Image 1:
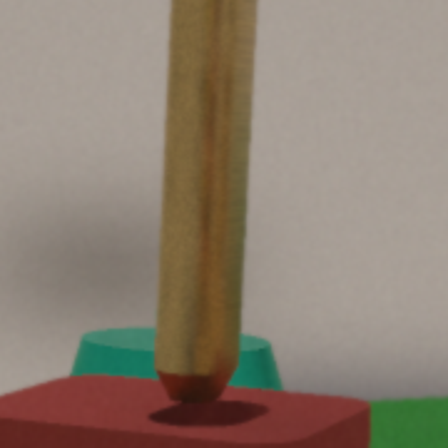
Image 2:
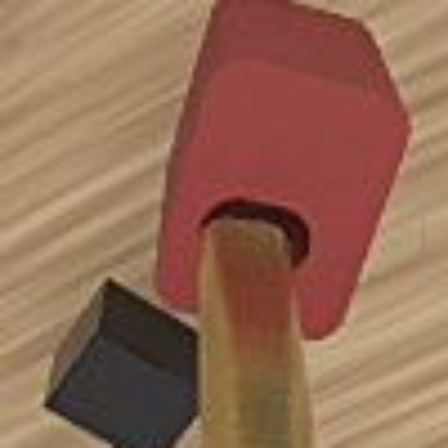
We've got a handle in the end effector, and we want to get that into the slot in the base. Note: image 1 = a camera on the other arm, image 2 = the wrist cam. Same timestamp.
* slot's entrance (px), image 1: (209, 413)
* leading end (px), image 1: (195, 397)
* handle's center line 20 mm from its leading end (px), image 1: (203, 238)
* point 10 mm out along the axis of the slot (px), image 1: (210, 334)
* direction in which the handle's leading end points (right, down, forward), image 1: [-0.05, 0.99, 0.13]
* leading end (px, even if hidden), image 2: (243, 234)
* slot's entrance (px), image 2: (255, 237)
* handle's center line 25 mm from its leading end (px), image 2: (247, 301)
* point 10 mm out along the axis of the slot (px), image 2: (256, 260)
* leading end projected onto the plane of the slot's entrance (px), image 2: (242, 229)
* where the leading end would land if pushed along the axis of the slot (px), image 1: (195, 415)

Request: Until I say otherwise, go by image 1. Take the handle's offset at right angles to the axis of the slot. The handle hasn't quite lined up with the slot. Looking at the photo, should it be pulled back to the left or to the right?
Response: It should be pulled back to the right.

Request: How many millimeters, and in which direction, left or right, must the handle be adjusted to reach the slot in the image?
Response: 1.8 mm, right

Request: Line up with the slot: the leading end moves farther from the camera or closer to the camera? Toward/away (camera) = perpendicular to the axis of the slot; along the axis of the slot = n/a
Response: farther

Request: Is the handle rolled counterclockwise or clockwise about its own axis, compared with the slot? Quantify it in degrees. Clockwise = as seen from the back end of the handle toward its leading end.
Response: 6° counterclockwise

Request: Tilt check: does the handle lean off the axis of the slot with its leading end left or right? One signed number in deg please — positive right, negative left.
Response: -2

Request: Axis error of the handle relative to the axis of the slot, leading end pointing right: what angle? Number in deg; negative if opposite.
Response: -2

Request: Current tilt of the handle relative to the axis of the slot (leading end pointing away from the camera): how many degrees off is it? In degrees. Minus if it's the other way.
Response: -1

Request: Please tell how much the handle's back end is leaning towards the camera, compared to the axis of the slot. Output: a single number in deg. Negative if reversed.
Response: -1

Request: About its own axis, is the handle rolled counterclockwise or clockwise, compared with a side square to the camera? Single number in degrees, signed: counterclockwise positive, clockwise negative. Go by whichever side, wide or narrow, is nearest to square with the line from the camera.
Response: -19
